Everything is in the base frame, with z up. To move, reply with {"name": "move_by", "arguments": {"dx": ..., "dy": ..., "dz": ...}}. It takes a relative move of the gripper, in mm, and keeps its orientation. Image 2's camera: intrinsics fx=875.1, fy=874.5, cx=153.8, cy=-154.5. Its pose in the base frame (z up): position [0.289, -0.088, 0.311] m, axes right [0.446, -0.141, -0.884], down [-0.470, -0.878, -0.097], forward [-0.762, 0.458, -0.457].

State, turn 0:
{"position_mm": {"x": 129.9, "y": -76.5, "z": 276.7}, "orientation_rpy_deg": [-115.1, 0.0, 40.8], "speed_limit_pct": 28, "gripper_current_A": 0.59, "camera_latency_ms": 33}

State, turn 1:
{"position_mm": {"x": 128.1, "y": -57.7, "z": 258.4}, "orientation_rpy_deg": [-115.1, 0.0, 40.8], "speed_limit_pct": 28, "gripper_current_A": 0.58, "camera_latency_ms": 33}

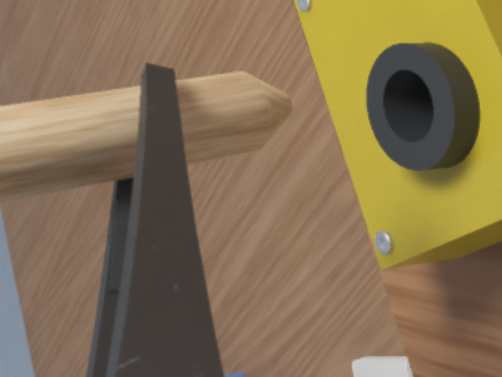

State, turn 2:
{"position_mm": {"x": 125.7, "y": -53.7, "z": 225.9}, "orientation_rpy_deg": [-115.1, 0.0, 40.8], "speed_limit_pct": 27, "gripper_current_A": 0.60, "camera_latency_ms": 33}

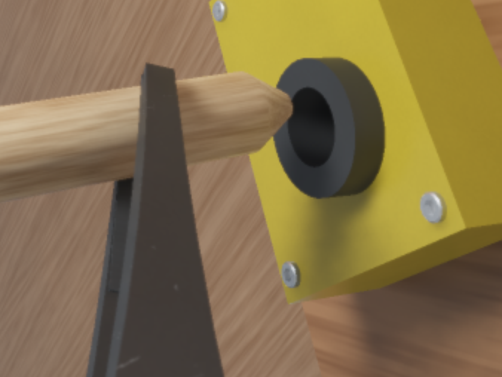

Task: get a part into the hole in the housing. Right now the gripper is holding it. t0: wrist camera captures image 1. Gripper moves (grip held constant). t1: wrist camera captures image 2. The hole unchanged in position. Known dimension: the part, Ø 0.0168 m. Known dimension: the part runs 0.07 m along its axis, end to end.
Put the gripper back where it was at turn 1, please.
{"name": "move_by", "arguments": {"dx": 2.4, "dy": -4.0, "dz": 32.5}}
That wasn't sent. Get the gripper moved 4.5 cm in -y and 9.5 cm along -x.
{"name": "move_by", "arguments": {"dx": -95.0, "dy": -45.0, "dz": 0.0}}
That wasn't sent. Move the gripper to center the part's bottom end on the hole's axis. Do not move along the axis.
{"name": "move_by", "arguments": {"dx": -4.6, "dy": -4.0, "dz": 0.0}}
